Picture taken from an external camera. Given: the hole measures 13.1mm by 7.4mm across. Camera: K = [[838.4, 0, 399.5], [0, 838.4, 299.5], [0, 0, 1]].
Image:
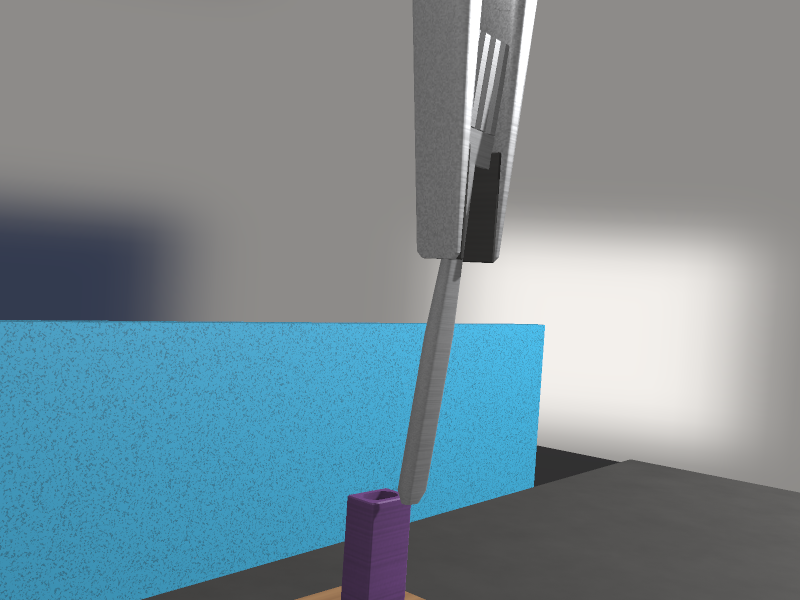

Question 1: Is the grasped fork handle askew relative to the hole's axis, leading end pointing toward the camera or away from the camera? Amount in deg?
Away, 1°

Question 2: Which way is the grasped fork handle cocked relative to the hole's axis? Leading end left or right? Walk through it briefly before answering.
Leading end at (409, 502)
50 mm back along its center line: (437, 341)
If it were straight, that would be at (420, 339)
The difference has a component of 17.2 px right
At about 3.31 px/mm, that's 17.2 / 3.31 = 5.2 mm
Its rear end leans asin(5.2 / 50) = 6° that way, so its leading end points left
So: Left

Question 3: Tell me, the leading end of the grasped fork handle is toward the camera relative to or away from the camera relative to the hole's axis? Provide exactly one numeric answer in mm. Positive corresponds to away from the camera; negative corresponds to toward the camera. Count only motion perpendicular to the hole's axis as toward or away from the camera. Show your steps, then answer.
Leading end at (409, 502), hole at (379, 495)
Gap along the axis ≈ 0.4 mm
Pushed straight in, it lands at (409, 504)
Its miss has a component of 6.7 px toward the camera
Scale that way ≈ 0.84 px/mm
Offset = 6.7 / 0.84 = 8.0 mm
So: -8.0

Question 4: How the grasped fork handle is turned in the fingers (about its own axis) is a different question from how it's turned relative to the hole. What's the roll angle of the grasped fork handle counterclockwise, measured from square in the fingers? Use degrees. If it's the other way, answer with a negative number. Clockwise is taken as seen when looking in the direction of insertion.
0

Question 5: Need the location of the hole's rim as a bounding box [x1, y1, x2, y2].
[361, 491, 397, 499]

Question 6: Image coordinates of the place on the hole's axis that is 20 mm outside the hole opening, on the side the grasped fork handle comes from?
(384, 432)

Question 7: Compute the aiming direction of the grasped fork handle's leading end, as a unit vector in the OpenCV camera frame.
[-0.17, 0.98, 0.04]
